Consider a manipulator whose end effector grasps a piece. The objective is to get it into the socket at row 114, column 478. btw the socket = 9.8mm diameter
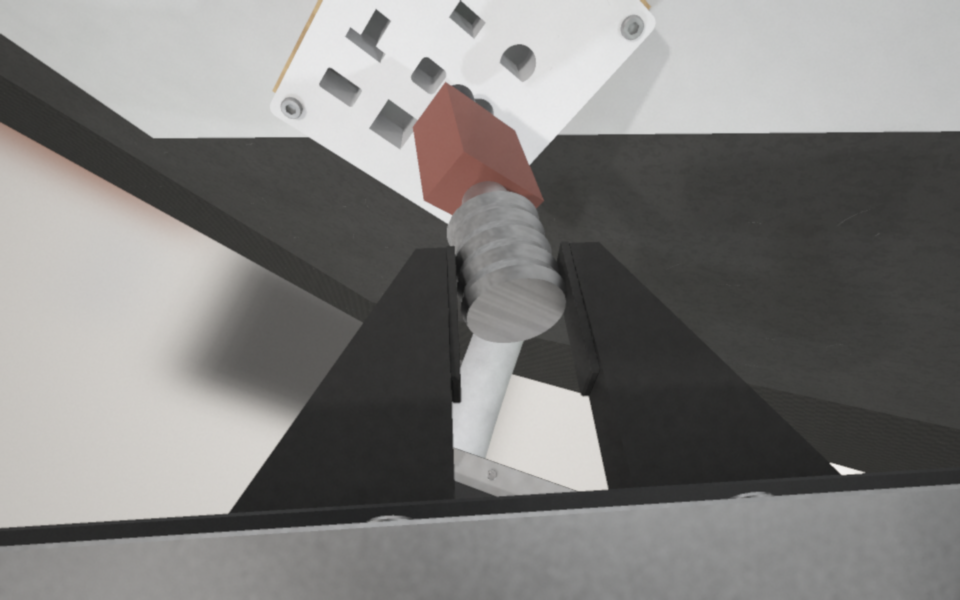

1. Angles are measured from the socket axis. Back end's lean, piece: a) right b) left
a
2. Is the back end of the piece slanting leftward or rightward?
It slants rightward.
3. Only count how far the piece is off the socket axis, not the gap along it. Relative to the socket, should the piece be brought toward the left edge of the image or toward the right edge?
It should be brought toward the right edge.
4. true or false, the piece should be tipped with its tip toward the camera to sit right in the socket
false
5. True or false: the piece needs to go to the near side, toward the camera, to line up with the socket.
False
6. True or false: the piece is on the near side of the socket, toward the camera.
True
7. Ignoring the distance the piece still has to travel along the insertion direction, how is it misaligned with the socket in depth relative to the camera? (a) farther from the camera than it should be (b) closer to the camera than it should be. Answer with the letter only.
b
